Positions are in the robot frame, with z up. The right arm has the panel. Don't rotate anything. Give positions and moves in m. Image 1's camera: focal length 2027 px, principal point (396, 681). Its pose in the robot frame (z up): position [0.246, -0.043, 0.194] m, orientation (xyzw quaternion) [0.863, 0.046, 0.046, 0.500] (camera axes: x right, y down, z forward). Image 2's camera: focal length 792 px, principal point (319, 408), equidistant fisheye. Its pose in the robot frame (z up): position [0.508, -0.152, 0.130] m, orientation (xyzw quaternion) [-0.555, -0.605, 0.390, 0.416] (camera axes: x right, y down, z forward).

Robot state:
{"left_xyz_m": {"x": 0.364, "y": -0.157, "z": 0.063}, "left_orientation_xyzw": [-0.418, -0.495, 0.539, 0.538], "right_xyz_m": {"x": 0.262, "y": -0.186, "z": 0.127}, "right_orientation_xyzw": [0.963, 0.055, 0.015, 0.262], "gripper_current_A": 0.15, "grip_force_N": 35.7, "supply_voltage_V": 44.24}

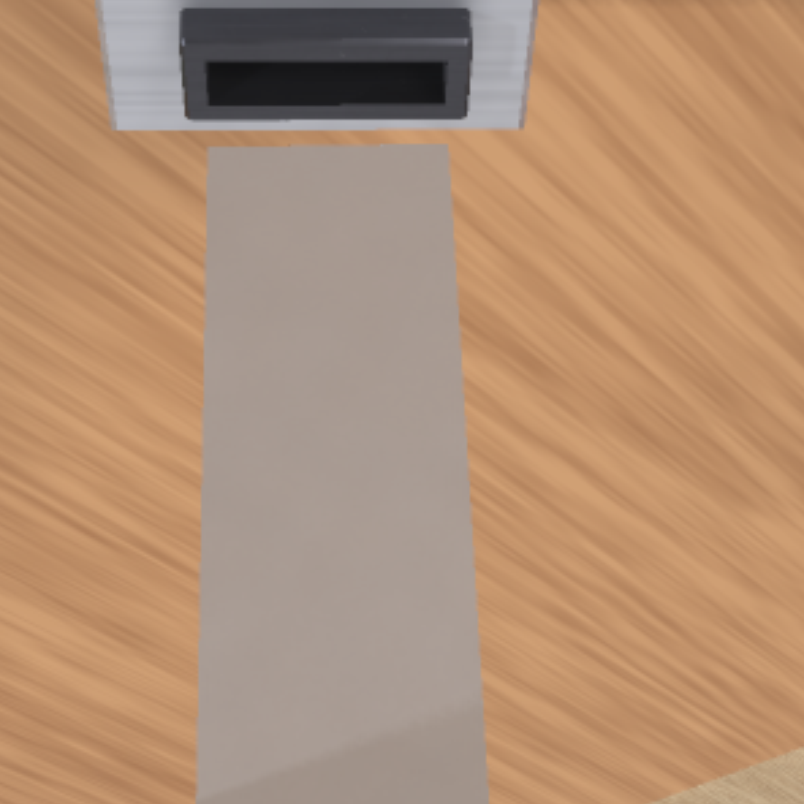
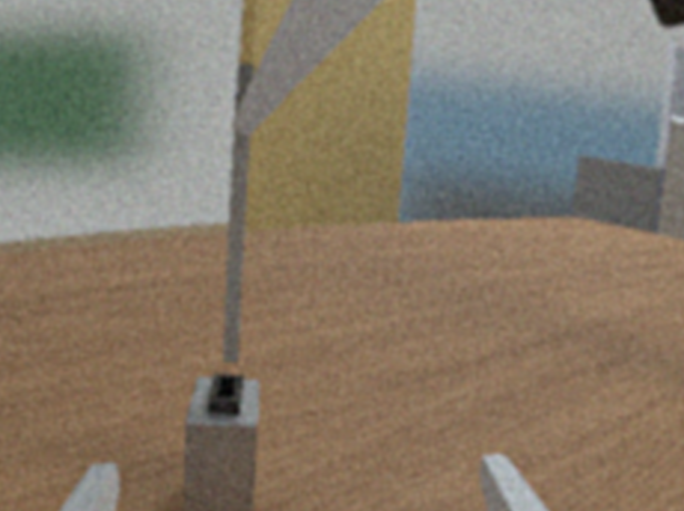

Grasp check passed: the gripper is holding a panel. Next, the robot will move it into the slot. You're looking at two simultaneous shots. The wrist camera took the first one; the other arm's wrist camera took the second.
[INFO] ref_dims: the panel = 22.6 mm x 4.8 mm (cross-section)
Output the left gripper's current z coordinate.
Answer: 0.063
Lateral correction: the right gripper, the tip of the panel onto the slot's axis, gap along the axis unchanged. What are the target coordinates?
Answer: {"x": 0.262, "y": -0.187, "z": 0.127}
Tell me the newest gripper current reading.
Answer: 0.15 A
